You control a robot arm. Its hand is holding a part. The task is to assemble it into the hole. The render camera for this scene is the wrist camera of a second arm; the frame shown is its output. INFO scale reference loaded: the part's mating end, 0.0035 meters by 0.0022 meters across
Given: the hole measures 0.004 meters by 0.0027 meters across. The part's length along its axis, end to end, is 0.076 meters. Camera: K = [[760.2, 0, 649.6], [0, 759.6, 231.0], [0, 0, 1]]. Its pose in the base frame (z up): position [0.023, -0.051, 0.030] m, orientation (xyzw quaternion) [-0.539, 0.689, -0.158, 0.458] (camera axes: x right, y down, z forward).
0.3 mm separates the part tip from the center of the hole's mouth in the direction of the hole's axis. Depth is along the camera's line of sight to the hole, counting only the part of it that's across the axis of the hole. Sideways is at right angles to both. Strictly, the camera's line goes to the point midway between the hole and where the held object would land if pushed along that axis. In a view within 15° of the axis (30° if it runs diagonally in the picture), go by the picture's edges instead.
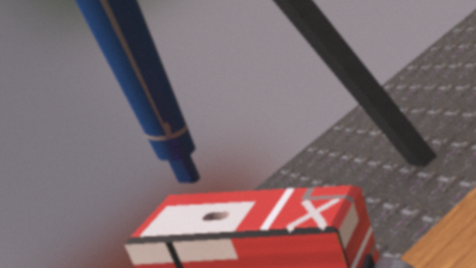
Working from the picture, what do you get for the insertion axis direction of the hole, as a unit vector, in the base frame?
[-0.07, 0.44, -0.90]
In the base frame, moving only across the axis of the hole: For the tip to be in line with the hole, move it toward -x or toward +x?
-x
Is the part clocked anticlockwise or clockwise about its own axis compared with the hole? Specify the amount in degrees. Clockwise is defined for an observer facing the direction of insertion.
Unclear from this view: somewhere between 24° clockwise and 4° anticlockwise. A closer look or another angle would help.
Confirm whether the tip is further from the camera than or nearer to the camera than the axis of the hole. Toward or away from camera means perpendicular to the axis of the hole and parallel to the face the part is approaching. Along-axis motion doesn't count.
further
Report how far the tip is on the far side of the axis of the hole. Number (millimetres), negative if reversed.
15
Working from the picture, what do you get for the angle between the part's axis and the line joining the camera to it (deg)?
61°
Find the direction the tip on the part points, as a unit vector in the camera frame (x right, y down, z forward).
[0.00, 0.78, 0.63]
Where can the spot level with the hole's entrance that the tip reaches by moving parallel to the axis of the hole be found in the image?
x=189, y=181
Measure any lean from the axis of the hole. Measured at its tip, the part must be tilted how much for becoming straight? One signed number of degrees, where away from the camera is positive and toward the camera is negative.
-6°
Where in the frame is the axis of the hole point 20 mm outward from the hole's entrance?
x=169, y=96
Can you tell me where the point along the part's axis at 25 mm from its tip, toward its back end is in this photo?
x=126, y=42
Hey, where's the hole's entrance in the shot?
x=216, y=216
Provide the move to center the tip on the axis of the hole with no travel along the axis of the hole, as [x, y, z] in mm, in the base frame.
[-11.7, -9.5, -3.7]
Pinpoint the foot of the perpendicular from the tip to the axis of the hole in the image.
x=215, y=214
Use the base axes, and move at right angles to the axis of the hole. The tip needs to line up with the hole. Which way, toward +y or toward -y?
-y
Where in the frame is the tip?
x=189, y=179
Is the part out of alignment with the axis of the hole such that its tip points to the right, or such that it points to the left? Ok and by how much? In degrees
right, 2°
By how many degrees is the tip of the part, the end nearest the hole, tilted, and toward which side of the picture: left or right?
2° to the right
